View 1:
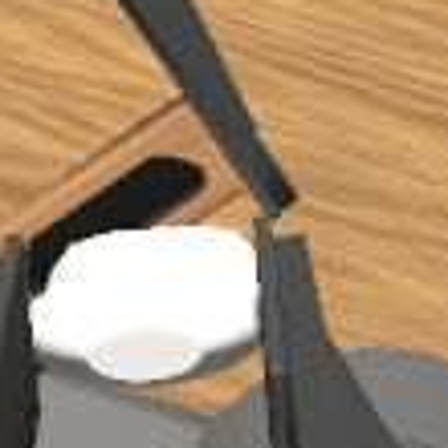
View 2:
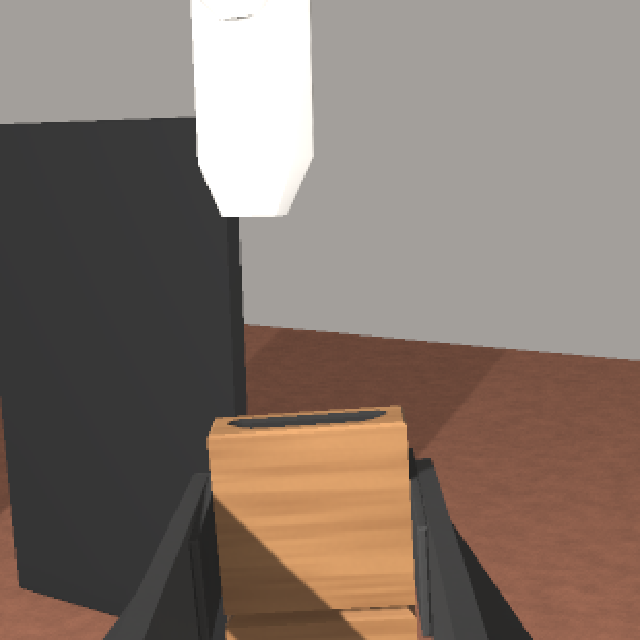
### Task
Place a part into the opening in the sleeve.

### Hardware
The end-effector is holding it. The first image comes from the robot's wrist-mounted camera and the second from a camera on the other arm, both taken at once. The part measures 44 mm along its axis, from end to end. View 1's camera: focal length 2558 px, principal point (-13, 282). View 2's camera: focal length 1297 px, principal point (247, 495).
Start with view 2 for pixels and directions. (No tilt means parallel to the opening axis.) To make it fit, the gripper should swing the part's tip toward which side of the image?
Right

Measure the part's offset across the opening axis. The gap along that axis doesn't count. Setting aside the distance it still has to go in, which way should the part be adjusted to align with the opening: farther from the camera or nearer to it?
Nearer

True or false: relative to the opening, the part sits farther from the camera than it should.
True

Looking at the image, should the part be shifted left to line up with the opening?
No

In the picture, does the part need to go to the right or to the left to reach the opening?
It needs to go to the right.

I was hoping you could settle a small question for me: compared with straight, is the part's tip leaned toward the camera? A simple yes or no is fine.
Yes

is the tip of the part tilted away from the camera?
no

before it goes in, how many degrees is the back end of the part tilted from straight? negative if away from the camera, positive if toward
-4°
